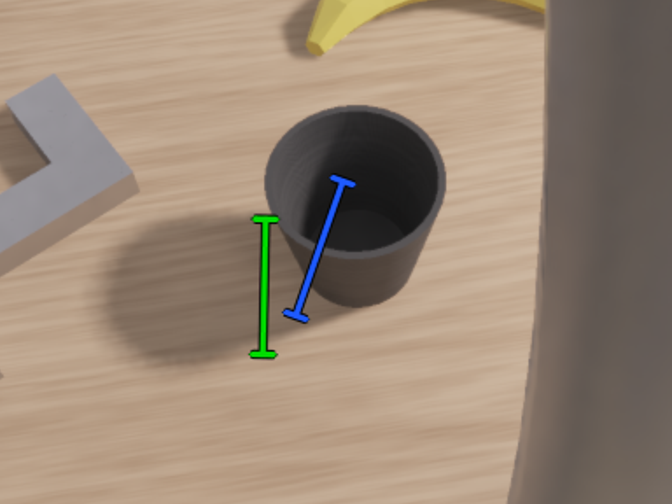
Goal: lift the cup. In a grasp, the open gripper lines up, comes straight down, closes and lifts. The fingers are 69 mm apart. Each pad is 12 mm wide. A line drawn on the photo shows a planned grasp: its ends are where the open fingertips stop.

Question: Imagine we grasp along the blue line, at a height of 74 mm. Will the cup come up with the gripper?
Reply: No
